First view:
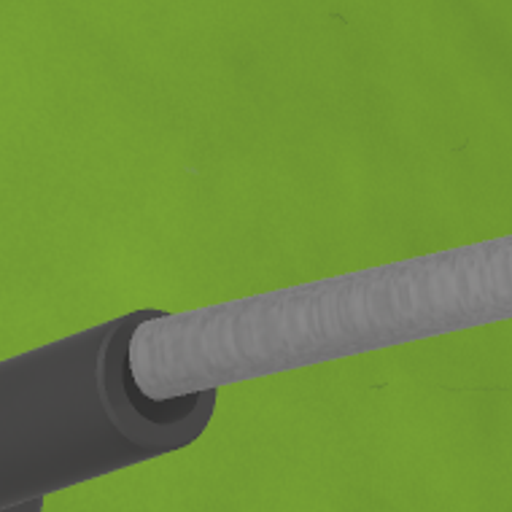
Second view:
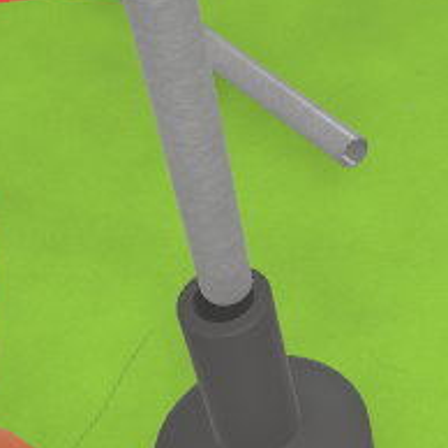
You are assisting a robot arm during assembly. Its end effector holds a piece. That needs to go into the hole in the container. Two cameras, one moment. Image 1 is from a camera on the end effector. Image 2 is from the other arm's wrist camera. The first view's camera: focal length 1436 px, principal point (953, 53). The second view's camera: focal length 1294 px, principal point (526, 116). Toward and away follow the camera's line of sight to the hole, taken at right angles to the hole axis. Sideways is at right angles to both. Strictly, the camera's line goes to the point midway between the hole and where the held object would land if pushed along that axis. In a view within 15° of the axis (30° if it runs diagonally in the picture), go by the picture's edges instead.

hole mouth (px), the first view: (162, 377)
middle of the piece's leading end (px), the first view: (154, 360)
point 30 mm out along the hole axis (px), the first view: (416, 286)
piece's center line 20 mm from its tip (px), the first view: (355, 313)
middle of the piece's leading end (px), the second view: (226, 281)
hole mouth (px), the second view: (223, 298)
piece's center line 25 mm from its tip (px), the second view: (205, 193)
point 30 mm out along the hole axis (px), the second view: (183, 150)
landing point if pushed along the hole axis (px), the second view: (227, 286)
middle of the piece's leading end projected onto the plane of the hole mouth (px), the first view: (146, 363)

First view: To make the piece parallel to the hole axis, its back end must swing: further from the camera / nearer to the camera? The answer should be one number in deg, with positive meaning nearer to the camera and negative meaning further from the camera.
+13

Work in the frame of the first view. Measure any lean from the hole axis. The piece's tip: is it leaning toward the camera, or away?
toward

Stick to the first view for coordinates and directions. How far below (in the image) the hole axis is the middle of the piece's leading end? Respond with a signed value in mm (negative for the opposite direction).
-1.9

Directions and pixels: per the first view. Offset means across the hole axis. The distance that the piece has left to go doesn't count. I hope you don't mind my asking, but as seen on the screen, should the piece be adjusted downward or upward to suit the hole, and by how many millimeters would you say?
Downward, 1.9 mm

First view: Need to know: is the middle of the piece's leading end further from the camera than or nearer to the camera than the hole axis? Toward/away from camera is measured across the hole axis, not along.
nearer

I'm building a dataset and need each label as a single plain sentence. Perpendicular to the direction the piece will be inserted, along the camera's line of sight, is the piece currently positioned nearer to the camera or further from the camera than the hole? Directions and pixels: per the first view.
It is positioned nearer to the camera.

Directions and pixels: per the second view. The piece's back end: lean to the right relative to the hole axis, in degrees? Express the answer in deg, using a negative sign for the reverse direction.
+1
